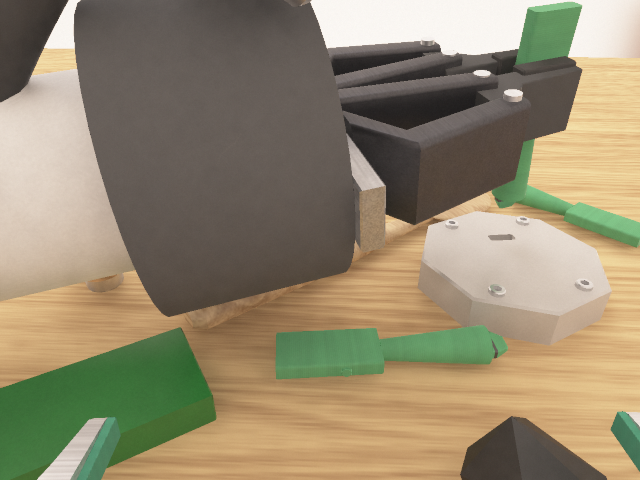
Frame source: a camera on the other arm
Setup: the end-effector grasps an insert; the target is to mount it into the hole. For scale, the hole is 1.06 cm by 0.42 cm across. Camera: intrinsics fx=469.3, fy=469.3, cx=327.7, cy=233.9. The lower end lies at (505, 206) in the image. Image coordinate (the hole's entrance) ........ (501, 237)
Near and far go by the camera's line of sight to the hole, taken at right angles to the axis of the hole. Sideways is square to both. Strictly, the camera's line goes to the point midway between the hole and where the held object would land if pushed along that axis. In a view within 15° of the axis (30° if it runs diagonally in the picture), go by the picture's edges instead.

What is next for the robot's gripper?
Swing the insert's rear end 10° to the far side, pivoting on its lower end. Twist it 10° clockwise, as seen from its rear end. Move the insert 1 mm right and 1 mm to the far side. Then slide it straight in.
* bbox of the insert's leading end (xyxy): [497, 203, 512, 208]
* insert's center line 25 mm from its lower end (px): (519, 148)
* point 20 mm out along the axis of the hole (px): (512, 192)
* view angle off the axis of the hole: 61°
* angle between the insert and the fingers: 91°
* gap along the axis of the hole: 14 mm
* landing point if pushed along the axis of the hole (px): (497, 237)
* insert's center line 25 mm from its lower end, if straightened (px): (519, 143)
